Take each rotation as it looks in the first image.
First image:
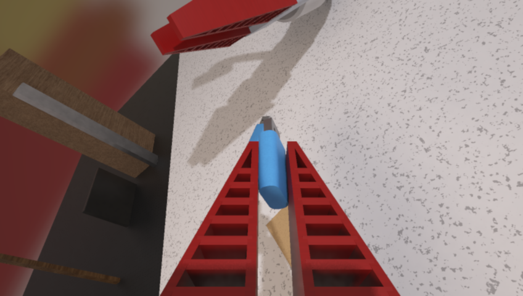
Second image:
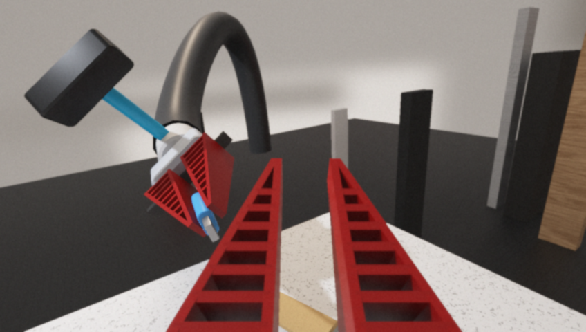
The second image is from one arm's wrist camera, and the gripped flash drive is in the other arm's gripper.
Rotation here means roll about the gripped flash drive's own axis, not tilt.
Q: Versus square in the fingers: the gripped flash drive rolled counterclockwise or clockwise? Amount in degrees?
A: Counterclockwise, 22°

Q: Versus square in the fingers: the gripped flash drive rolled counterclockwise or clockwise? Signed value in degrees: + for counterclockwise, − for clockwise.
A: 22
